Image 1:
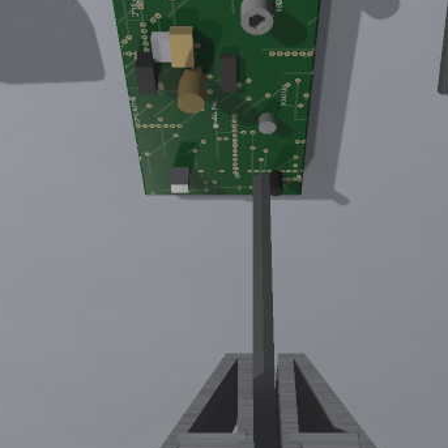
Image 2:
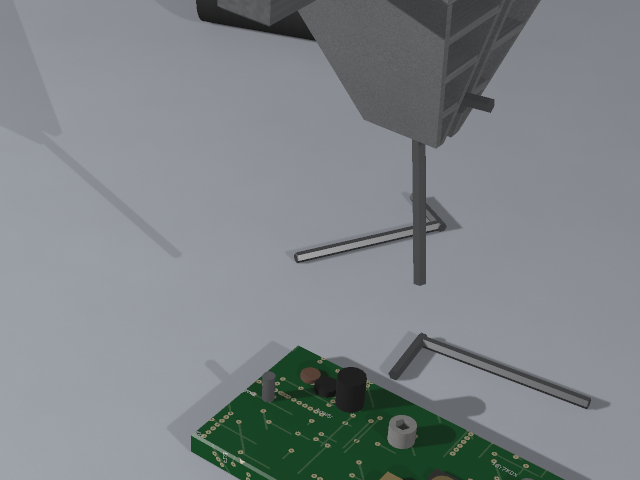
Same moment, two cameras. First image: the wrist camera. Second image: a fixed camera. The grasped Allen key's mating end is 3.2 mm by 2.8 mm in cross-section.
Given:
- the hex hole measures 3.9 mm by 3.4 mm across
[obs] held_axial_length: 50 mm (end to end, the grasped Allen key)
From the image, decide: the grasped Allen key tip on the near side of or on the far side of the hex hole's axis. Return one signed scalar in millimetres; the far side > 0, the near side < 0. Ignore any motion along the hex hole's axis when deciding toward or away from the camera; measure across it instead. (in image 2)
0.1
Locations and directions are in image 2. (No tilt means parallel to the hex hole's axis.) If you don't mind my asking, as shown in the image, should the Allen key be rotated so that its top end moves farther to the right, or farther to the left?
Its top end should move 6° farther to the right.
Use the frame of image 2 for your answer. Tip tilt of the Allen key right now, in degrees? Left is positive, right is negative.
-6°
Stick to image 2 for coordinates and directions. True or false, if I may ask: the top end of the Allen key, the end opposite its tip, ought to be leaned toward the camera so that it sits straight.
True
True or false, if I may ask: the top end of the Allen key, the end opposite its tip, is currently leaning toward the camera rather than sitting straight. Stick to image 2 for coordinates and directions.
False
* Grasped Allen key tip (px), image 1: (261, 179)
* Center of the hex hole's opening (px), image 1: (257, 21)
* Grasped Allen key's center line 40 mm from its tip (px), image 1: (263, 406)
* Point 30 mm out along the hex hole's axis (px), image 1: (259, 125)
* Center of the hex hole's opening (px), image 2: (403, 424)
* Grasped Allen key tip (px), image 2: (419, 282)
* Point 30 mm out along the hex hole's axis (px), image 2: (414, 327)
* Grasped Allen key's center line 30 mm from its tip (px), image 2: (419, 164)
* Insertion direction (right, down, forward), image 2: [-0.05, 0.82, 0.58]
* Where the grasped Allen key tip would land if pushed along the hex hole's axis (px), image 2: (402, 424)
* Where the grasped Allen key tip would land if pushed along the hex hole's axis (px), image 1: (257, 21)
